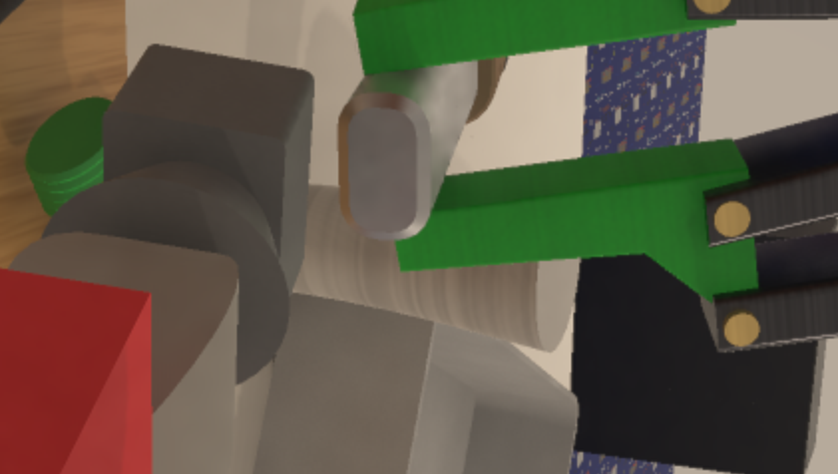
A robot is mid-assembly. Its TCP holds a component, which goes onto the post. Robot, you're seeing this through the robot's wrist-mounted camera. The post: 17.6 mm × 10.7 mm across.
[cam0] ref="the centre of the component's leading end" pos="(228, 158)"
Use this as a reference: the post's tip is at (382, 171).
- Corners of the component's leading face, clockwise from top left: (145, 40), (316, 70), (304, 266), (147, 240)
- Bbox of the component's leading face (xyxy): [145, 40, 316, 266]
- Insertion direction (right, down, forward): [0.01, -0.43, 0.90]
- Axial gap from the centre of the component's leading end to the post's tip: 8 mm
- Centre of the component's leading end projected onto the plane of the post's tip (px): (245, 138)

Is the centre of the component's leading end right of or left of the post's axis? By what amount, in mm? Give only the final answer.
Left, 15 mm

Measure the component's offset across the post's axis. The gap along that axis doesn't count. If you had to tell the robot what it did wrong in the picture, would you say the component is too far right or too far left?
I'd say it's too far left.

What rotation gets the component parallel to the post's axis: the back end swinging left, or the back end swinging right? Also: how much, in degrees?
Right, 1°

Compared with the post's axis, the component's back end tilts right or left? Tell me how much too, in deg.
Left, 1°

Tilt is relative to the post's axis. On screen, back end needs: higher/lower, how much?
Higher, 12°

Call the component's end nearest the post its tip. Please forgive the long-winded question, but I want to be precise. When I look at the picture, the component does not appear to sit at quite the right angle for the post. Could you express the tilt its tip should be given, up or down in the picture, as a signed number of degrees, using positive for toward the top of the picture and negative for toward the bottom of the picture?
-12°

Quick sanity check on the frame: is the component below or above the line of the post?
Above

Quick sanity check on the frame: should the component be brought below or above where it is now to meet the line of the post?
Below

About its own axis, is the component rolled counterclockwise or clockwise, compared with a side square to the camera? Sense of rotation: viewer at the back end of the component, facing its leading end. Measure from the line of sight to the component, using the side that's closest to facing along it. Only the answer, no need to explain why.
Counterclockwise

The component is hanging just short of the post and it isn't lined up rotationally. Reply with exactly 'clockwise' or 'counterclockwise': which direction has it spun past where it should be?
clockwise
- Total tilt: 12°
